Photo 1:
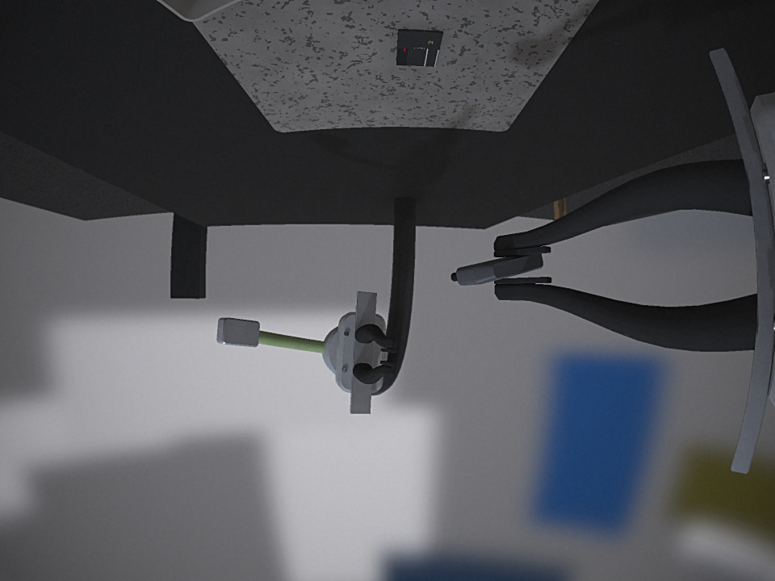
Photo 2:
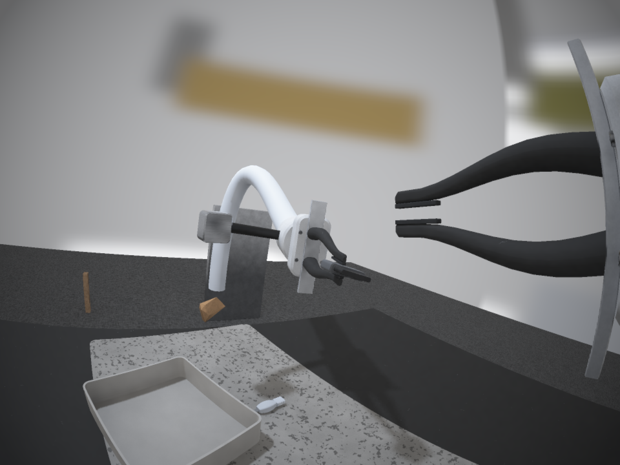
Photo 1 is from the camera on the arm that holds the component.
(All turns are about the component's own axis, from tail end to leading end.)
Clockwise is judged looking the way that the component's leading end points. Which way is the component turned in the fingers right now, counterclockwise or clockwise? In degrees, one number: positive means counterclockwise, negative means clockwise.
13
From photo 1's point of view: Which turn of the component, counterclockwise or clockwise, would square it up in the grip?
clockwise
